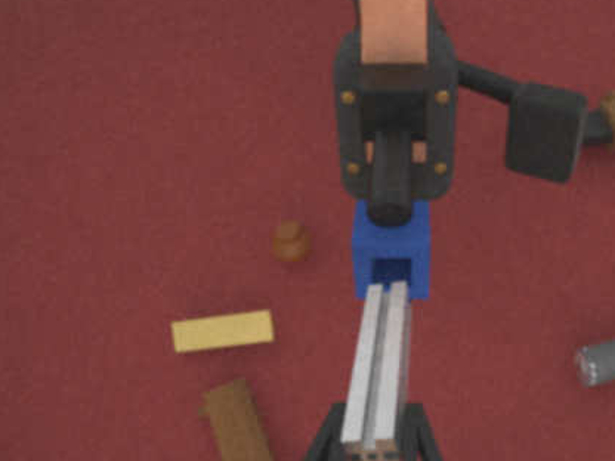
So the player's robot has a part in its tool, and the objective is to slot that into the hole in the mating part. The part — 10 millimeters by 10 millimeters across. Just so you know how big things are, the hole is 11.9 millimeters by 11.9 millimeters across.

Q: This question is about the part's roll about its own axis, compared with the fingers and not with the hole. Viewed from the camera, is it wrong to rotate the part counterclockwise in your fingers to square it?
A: Yes
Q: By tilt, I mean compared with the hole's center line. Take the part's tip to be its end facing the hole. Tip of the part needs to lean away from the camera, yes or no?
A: No
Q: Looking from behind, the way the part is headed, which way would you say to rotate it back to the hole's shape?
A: Clockwise.
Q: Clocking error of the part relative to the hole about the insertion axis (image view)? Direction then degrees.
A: CCW 10 deg
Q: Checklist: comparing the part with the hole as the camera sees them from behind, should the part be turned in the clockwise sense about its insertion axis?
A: Yes
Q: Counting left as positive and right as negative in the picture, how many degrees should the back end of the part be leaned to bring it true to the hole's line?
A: -3°
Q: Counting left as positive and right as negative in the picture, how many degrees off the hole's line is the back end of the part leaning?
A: 3°
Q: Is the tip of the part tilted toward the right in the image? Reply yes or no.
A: yes
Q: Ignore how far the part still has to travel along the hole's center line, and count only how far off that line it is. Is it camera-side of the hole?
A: Yes.
